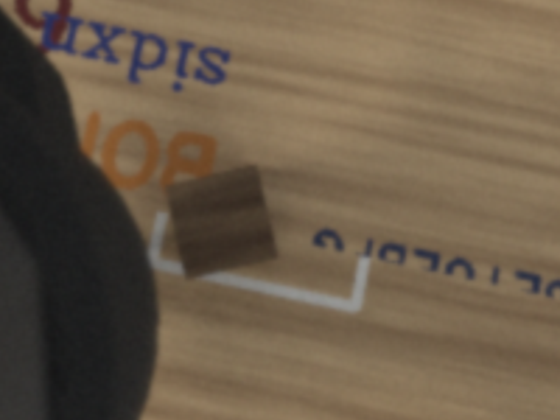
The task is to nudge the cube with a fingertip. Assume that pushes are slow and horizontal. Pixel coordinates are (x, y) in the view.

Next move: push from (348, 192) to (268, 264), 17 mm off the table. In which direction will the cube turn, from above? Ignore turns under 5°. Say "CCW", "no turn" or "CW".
CW
